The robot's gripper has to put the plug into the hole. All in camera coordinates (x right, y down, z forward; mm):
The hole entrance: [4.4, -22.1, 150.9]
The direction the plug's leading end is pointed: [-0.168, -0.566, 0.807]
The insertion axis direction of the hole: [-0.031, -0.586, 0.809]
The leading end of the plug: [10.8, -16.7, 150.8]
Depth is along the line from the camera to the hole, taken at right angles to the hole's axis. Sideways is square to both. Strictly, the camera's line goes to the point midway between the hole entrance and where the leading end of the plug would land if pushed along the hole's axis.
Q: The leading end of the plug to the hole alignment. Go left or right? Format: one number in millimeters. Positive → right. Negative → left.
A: -5.6
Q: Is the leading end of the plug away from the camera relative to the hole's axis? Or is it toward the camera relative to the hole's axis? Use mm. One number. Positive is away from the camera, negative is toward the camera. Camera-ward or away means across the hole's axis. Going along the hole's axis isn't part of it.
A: 5.2
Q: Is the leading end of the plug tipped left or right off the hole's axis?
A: left
